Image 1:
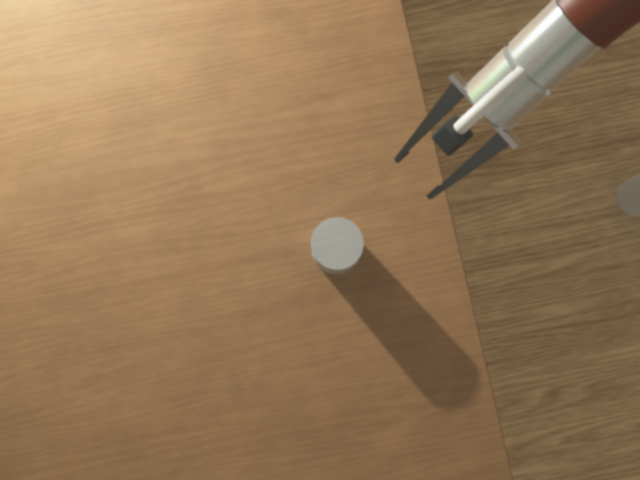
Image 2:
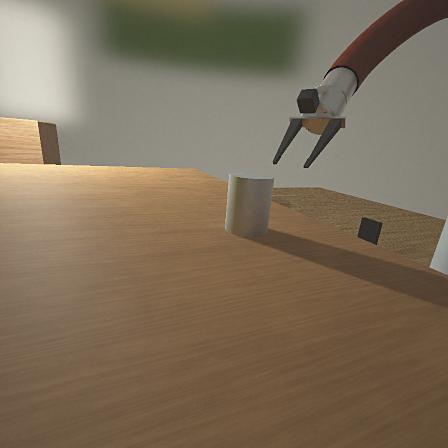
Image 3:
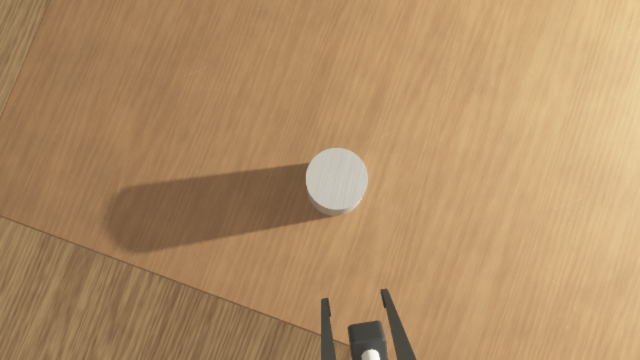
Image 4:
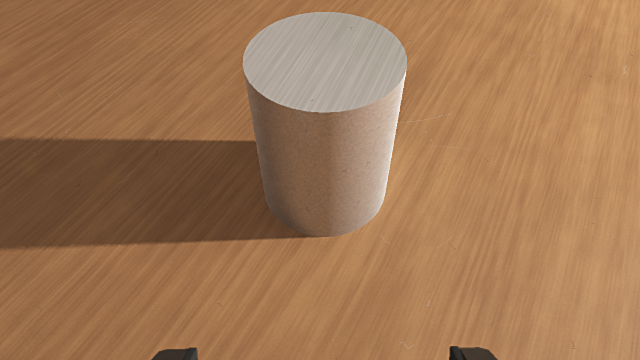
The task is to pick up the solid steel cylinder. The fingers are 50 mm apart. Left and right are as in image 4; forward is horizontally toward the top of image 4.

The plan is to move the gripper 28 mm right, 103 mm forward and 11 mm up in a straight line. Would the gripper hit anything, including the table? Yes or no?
No
